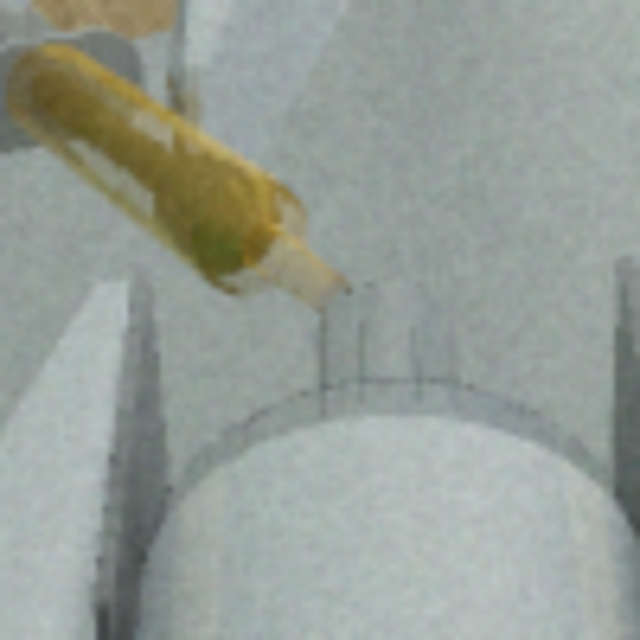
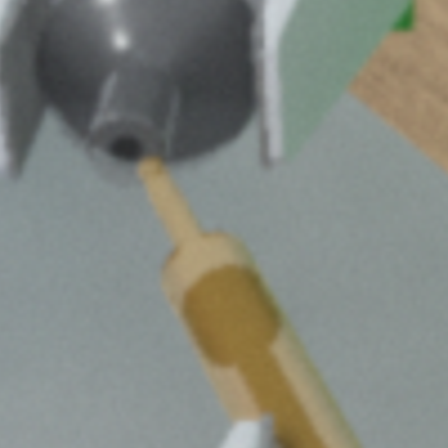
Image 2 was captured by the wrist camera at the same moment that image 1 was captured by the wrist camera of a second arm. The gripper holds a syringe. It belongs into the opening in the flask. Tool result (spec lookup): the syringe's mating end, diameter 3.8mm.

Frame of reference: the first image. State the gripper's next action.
Swing the syringe's rear end 23° right and 17° towards the camera, pivoting on its tip. Move the syringe 3 mm right. Then guide it straight in.
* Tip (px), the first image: (337, 299)
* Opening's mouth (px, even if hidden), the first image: (386, 332)
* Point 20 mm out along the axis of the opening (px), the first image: (382, 179)
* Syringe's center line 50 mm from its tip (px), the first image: (124, 145)
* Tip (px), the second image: (150, 167)
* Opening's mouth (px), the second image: (125, 151)
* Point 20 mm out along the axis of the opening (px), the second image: (103, 231)
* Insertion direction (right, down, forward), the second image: [-0.03, -0.49, 0.87]
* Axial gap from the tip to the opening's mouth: 4 mm
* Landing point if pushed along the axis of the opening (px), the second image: (154, 151)
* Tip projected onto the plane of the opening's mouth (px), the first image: (337, 335)

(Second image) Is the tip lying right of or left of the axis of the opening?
Right

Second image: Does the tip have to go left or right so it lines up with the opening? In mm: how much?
Left, 3 mm

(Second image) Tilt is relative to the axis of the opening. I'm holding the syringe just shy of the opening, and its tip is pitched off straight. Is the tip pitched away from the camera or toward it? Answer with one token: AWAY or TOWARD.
TOWARD
